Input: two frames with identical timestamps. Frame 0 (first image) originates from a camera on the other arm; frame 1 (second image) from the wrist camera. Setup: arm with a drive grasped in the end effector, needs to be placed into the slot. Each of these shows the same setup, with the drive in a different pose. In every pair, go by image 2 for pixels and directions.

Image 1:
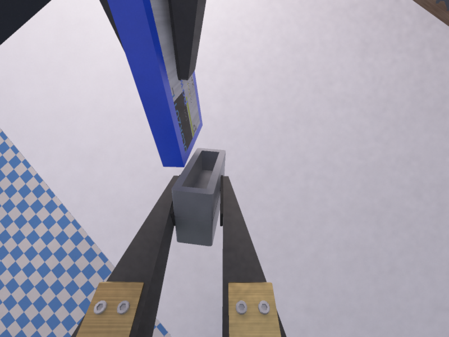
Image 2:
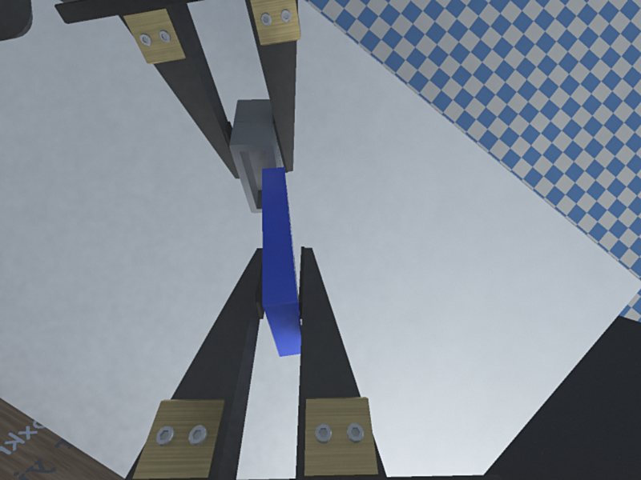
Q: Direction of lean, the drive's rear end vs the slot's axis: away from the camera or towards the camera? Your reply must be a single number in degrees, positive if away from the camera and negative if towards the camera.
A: -12
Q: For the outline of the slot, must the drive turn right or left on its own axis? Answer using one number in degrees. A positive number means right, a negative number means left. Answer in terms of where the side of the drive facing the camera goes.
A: 0
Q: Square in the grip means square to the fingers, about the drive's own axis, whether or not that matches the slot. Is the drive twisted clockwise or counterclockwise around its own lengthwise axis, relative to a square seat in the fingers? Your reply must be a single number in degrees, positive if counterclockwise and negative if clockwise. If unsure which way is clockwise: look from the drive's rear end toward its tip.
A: 1
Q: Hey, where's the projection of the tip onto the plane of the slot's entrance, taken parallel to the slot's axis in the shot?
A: (279, 183)
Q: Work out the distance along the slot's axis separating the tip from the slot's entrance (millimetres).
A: 13.8 mm

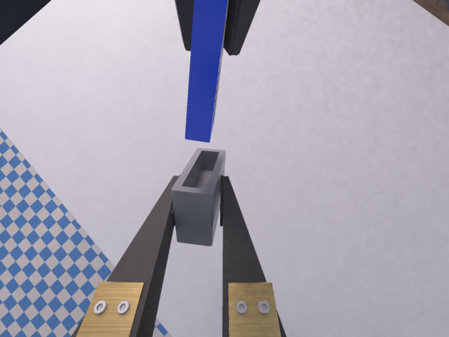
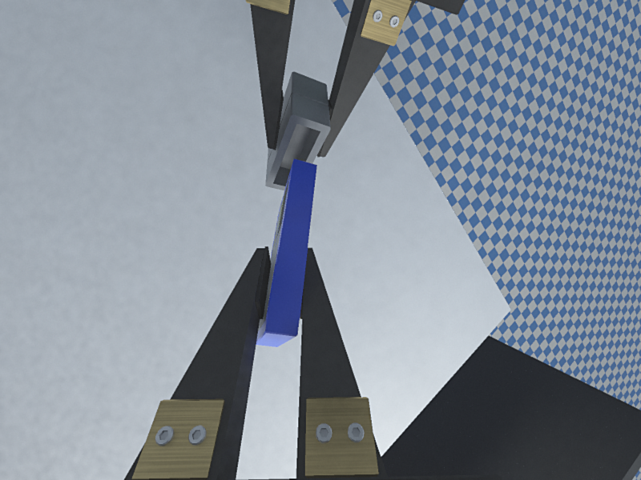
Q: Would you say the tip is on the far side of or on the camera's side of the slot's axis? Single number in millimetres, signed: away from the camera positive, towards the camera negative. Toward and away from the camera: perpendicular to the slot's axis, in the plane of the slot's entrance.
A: -2.7
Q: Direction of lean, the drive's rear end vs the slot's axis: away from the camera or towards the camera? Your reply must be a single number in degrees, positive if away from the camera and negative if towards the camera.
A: 3
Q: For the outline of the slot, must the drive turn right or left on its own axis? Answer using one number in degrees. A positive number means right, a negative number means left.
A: 7
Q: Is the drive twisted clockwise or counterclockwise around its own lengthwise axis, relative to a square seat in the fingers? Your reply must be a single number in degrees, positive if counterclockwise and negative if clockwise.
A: -15
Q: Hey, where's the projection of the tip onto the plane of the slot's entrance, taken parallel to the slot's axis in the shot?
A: (295, 156)
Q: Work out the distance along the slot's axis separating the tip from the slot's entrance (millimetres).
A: 24.2 mm

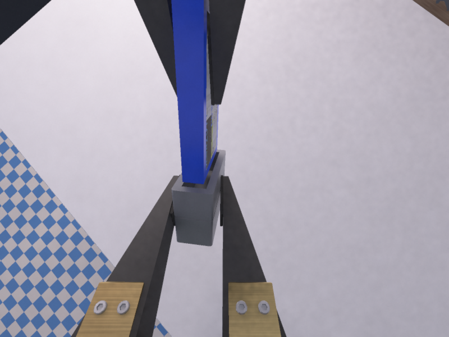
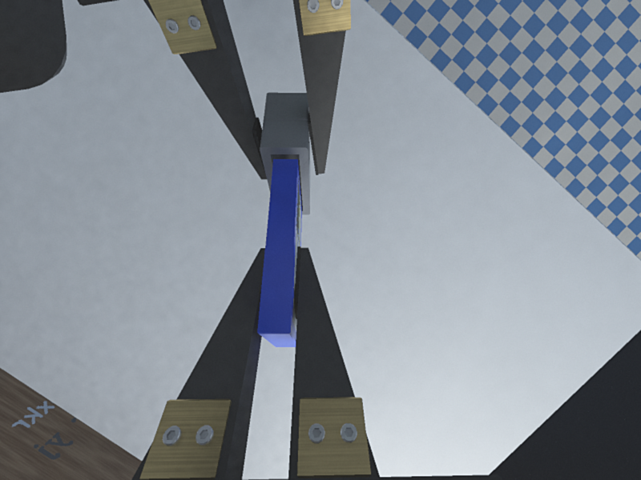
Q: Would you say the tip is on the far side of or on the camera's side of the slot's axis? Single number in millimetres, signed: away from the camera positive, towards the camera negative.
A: -0.7
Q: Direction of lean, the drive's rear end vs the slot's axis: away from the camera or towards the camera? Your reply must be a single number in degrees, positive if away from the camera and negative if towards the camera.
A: 0
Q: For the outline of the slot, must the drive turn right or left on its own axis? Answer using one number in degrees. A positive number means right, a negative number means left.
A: 0
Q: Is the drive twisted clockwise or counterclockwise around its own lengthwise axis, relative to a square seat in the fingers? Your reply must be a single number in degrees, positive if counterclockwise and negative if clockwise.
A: 0
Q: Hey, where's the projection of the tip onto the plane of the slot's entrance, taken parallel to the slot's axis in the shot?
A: (289, 186)
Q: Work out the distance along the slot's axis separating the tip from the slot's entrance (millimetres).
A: 2.0 mm
